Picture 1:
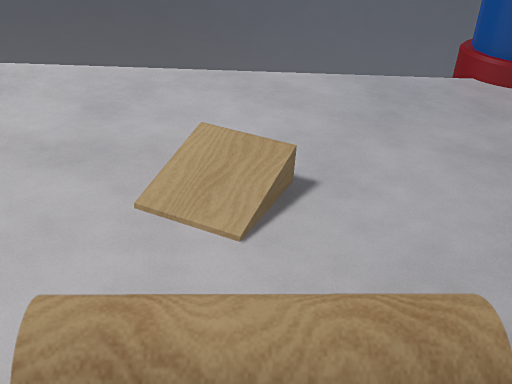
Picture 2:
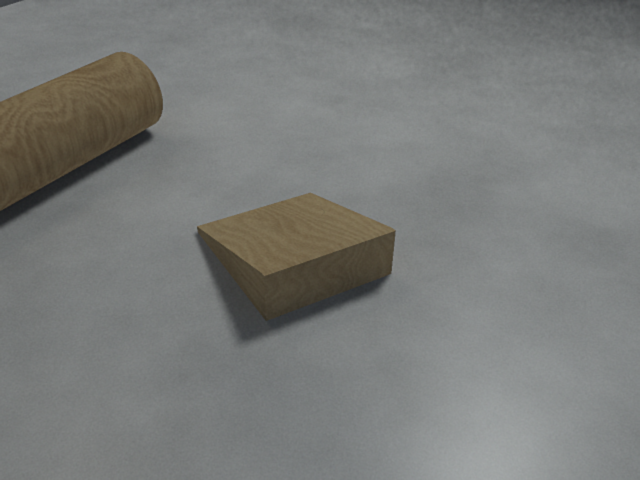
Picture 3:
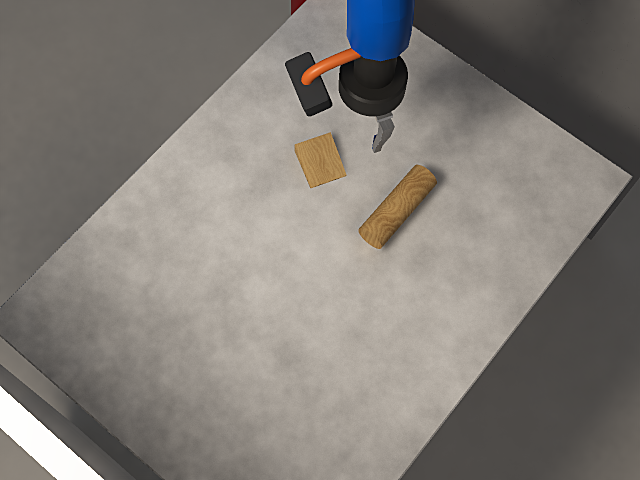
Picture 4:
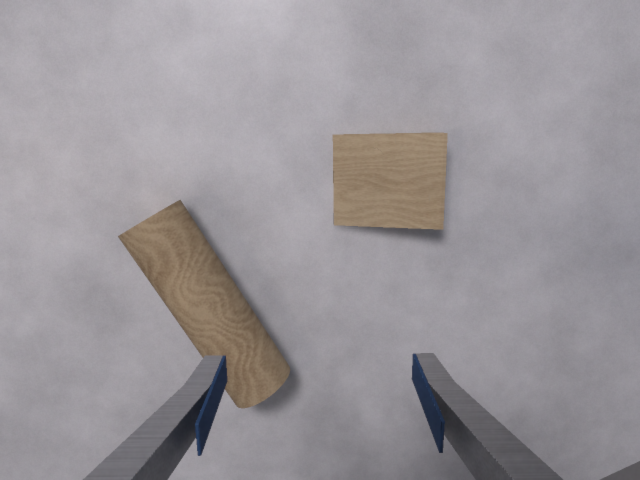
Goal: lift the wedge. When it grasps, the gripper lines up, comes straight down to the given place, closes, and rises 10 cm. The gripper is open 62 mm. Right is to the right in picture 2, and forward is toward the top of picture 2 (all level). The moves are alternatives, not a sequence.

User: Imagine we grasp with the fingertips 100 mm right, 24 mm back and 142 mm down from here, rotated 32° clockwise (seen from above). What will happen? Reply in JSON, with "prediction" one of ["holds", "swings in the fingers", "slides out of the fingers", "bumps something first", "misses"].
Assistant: {"prediction": "slides out of the fingers"}

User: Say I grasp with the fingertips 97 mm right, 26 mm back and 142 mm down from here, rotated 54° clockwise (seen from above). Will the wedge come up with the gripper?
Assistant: No.
